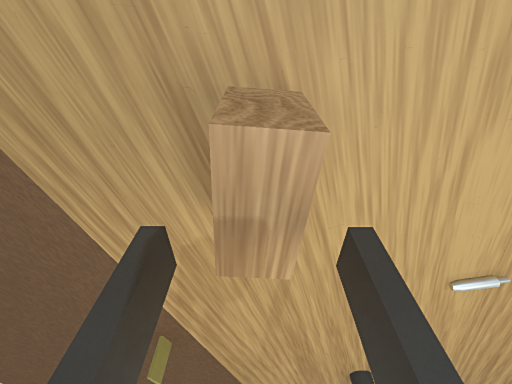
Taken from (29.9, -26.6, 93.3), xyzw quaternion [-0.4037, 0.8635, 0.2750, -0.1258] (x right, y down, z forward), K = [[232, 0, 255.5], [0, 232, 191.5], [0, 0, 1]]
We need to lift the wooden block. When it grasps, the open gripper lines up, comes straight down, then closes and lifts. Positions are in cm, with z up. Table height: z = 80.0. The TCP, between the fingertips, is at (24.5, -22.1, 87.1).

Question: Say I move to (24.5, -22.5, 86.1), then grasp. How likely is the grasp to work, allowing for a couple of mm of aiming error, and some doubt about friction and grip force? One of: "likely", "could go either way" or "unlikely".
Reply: could go either way

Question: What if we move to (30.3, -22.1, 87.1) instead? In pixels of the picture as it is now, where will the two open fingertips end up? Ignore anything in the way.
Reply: (9, 139) and (243, 139)

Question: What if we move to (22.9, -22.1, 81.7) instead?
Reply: (219, 192) and (327, 192)
